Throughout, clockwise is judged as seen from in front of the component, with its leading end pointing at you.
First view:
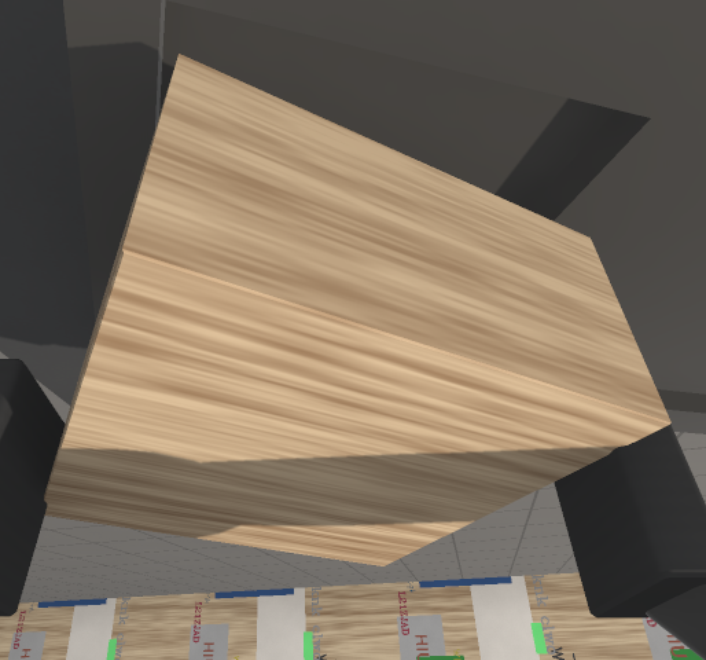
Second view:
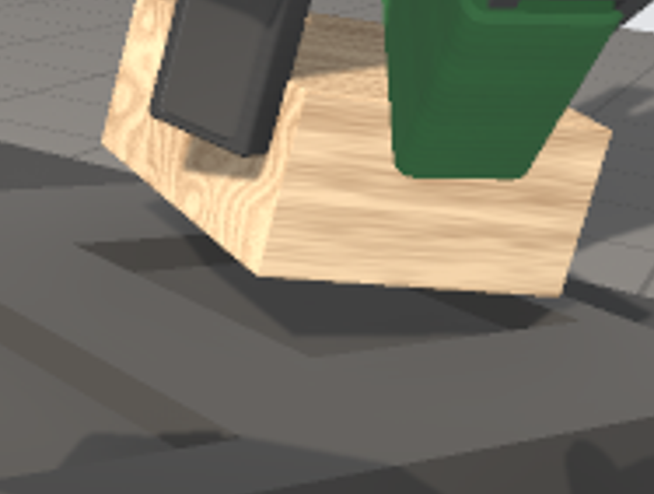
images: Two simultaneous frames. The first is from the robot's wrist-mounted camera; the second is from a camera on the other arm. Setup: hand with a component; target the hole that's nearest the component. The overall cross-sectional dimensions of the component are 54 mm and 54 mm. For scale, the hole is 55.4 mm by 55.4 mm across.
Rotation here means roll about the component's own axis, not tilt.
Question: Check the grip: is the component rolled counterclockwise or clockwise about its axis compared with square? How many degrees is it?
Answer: Counterclockwise, 26°

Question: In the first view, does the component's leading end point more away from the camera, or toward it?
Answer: Away

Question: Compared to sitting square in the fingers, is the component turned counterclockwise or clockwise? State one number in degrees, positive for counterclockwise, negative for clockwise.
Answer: +26
